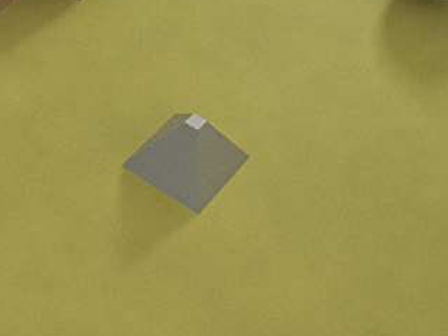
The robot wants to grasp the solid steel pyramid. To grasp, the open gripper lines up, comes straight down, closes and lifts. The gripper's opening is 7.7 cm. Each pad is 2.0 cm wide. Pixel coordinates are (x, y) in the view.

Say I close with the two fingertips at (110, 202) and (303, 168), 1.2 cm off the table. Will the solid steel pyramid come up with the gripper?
No.
